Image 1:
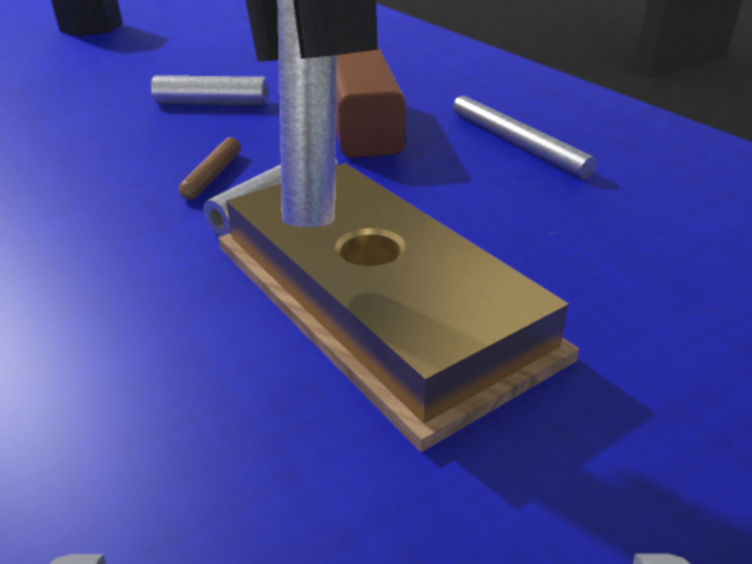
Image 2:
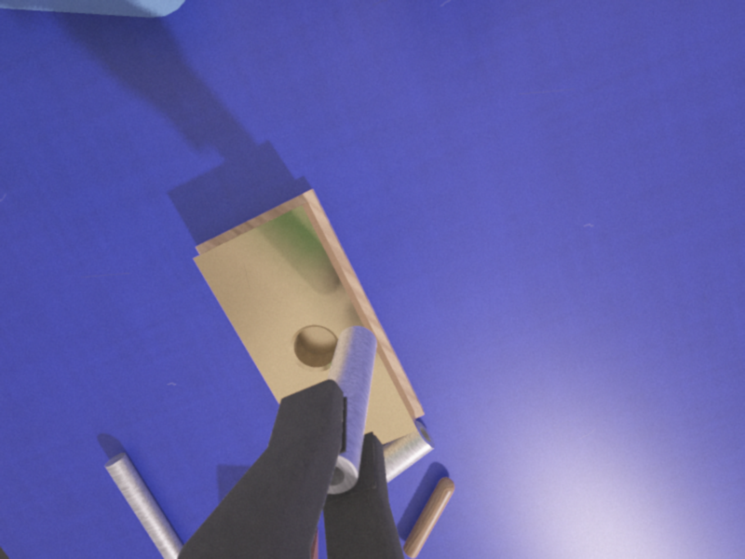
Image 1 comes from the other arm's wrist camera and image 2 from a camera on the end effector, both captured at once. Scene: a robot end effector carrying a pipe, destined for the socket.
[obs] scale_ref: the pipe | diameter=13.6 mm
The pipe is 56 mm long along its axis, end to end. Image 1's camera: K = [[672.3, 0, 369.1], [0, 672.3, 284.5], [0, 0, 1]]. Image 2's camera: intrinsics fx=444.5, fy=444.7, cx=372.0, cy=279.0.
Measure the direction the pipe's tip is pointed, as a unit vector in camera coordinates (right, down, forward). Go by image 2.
[0.09, -0.44, 0.89]

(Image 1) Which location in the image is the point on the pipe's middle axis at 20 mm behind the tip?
[308, 140]

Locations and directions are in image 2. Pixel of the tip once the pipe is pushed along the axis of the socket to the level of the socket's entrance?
[359, 325]

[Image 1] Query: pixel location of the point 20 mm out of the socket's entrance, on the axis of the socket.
[368, 183]

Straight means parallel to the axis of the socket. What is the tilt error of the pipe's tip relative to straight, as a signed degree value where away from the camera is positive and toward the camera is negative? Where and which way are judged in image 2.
-12°

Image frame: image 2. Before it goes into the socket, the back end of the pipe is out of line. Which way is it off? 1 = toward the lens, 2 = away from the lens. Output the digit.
2

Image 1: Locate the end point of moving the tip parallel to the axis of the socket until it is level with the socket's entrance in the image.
[312, 272]

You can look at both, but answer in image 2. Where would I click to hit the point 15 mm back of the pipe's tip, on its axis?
[352, 368]

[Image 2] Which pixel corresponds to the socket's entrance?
[315, 348]

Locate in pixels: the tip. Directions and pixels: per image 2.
[357, 342]

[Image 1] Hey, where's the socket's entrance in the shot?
[370, 246]

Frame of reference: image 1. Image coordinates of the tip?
[308, 218]

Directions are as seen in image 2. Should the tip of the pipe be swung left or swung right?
It should be swung left.

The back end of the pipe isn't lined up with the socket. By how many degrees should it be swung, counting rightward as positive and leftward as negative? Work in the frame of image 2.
+2°

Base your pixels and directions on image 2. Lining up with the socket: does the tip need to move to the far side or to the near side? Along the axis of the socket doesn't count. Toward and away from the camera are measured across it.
Far side

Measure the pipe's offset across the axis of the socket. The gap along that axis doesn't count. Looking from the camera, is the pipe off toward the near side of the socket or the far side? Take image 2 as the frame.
Near side

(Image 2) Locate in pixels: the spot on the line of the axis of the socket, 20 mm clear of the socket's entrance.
[307, 372]

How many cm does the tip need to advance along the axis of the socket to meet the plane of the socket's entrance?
1.67 cm

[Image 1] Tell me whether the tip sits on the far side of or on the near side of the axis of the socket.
Near side
